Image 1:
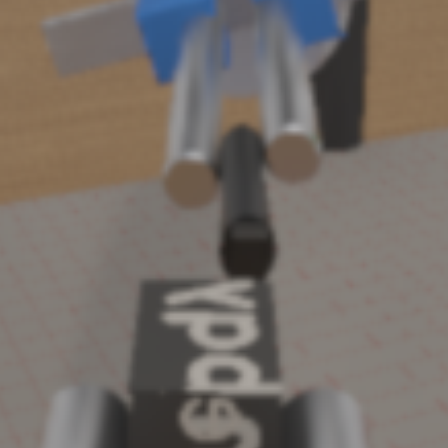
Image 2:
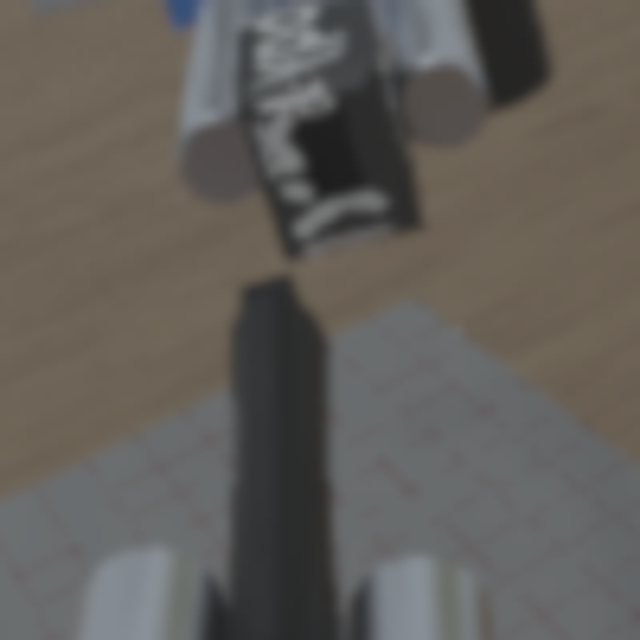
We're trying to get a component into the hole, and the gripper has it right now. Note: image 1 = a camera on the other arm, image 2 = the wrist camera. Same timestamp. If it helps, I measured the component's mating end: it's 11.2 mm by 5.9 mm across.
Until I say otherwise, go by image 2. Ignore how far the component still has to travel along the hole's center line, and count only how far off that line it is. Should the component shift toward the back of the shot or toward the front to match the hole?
Toward the front
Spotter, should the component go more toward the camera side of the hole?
Yes
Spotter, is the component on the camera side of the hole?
No
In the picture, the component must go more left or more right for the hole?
More right
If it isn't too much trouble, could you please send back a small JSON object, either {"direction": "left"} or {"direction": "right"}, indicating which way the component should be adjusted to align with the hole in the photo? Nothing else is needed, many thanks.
{"direction": "right"}
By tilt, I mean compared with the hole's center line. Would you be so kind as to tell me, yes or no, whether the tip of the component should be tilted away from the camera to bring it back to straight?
Yes
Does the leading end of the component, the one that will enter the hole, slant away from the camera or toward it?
toward
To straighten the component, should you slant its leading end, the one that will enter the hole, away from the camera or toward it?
away
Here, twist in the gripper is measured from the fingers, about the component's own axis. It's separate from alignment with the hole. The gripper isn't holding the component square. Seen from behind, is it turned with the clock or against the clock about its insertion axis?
It's turned against the clock.
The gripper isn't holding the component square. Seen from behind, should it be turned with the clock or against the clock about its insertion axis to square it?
It should be turned with the clock.
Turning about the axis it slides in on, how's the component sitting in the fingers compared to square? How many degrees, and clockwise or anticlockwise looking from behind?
18 degrees anticlockwise
